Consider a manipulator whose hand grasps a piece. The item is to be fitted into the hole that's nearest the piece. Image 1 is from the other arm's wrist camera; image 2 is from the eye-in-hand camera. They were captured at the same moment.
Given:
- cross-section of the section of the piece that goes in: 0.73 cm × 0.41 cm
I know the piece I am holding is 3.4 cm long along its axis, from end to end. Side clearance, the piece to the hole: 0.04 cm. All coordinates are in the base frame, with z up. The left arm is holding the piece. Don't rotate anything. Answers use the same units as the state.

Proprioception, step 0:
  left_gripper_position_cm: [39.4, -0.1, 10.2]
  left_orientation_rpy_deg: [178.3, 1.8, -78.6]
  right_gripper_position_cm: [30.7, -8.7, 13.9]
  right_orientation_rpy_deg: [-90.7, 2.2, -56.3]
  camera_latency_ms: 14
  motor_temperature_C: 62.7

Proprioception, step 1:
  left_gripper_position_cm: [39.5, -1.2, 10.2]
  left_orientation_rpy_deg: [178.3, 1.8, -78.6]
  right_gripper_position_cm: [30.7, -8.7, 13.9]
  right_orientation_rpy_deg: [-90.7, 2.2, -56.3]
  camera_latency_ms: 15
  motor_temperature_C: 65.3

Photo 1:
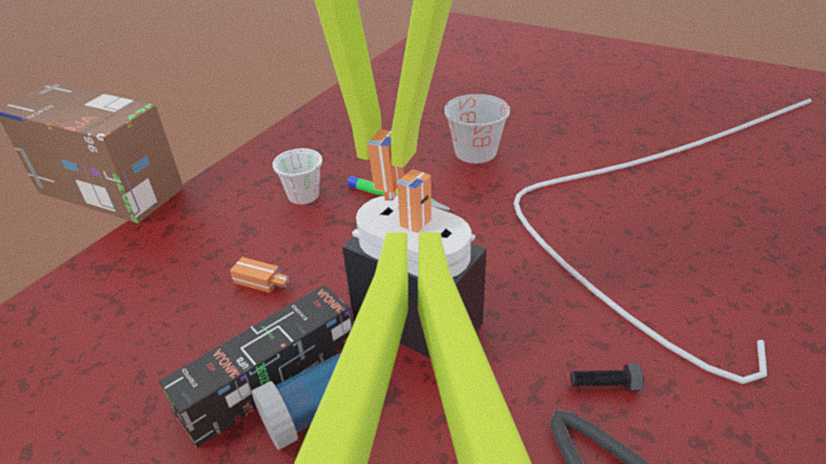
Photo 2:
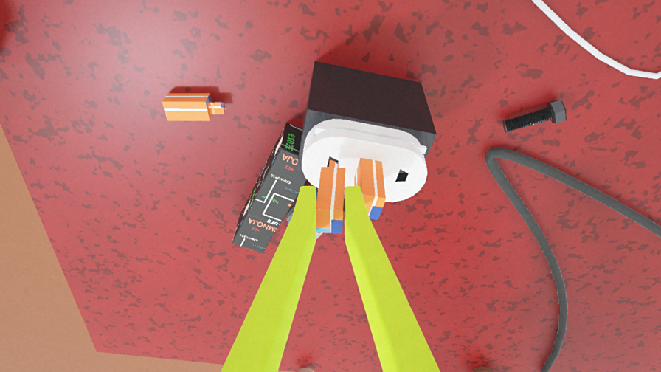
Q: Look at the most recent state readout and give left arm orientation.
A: [178.3, 1.8, -78.6]
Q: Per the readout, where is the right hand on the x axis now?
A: 30.7
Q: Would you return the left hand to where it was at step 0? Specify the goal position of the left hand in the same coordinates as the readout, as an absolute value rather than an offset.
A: [39.4, -0.1, 10.2]
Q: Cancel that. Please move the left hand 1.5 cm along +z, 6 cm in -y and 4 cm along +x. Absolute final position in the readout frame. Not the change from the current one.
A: [43.5, -7.2, 11.7]
